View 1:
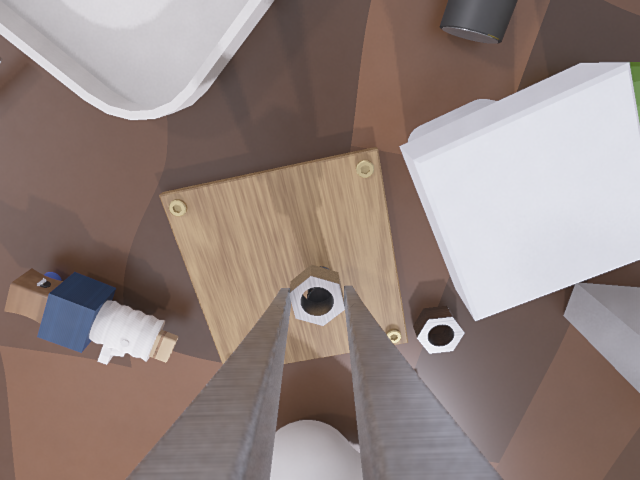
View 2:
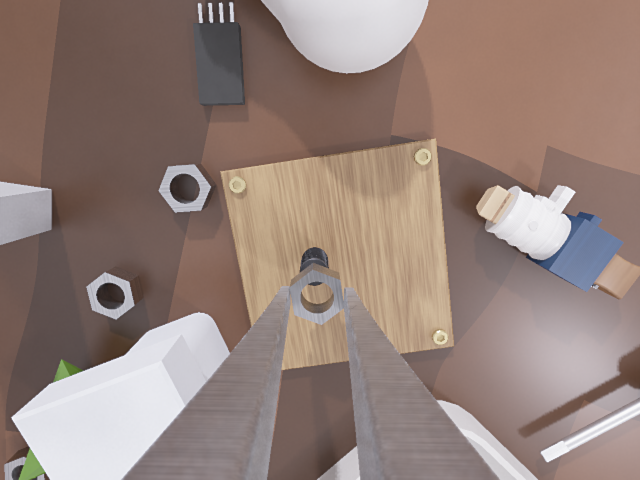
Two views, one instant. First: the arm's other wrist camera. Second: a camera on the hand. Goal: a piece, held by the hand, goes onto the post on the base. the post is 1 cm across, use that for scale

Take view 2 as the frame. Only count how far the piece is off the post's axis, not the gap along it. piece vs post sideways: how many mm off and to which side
1.2 mm, right

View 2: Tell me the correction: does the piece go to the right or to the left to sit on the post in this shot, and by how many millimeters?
To the left, 1.2 millimeters

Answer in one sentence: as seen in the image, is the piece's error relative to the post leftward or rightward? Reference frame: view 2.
Its error is rightward.

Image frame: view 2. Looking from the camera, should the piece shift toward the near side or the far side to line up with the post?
Near side
